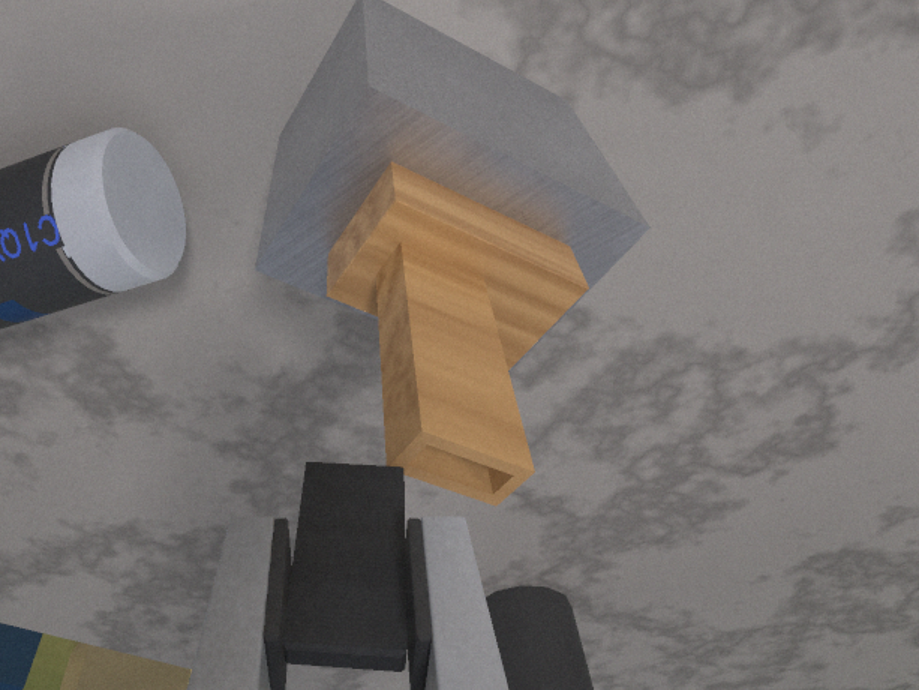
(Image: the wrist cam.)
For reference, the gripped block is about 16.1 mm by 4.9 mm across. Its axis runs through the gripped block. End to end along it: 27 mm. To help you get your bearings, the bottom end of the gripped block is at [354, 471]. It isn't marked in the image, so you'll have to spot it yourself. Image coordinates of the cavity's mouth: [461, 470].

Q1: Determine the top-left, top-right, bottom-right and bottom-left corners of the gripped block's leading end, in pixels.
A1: [310, 461], [400, 466], [399, 480], [310, 475]
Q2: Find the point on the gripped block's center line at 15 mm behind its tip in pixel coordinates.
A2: [349, 564]
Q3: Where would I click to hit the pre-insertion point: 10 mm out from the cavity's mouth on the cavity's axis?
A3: [470, 530]
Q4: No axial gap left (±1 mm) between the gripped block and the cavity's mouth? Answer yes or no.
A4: yes
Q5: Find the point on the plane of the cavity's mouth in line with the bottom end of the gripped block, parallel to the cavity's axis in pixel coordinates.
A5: [354, 467]
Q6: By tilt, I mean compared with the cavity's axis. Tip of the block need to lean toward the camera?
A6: Yes
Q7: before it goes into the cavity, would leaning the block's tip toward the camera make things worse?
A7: no
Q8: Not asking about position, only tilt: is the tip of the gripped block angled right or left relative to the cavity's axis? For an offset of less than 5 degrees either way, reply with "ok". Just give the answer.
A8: ok
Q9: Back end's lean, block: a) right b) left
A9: b
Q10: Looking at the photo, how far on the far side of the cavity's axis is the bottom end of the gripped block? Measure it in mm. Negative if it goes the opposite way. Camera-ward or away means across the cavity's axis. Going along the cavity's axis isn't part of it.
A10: -3
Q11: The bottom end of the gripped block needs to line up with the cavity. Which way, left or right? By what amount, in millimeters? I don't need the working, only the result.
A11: 18 mm right
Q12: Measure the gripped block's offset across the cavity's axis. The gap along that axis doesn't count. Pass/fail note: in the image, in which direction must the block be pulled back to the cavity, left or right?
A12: Right
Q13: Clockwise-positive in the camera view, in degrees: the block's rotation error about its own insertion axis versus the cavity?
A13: -29°
